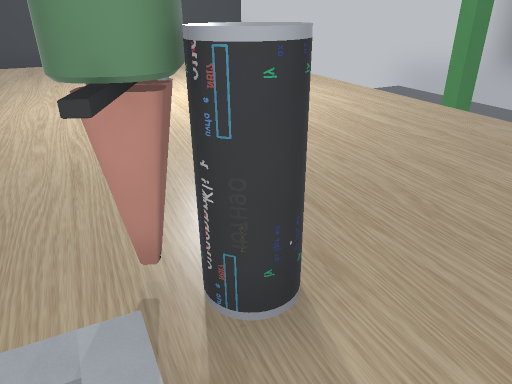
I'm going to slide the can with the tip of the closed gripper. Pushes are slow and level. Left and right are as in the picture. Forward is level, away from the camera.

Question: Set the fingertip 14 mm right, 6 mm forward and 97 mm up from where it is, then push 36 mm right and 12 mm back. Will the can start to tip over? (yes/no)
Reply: yes
